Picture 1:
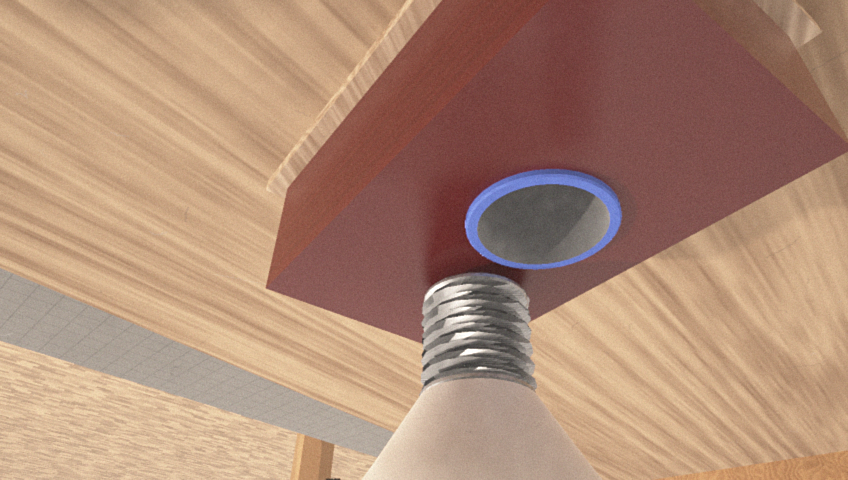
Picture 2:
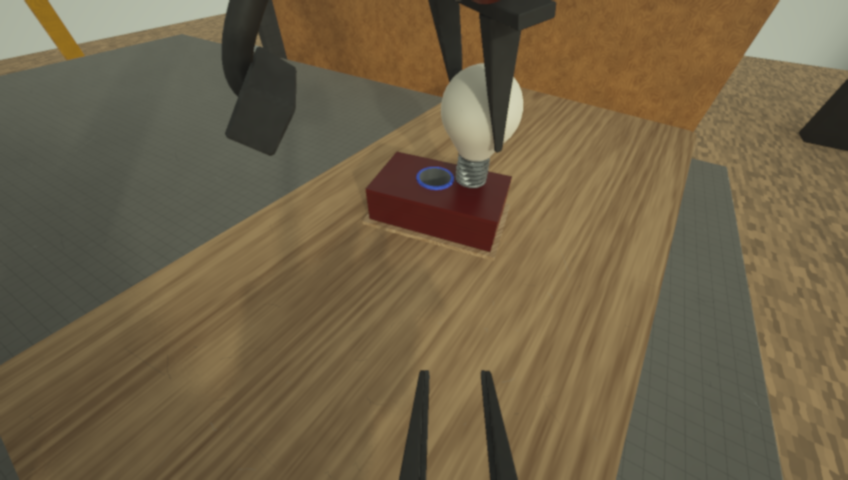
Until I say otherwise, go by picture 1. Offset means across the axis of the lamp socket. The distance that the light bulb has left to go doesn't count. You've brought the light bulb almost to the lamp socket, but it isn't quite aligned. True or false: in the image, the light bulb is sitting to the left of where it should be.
True
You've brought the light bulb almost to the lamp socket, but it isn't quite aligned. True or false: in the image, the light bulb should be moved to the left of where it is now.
False
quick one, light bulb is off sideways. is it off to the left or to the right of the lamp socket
to the left
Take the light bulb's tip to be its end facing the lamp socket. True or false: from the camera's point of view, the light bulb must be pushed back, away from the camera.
False
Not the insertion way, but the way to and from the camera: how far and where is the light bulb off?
25.4 mm too far from the camera
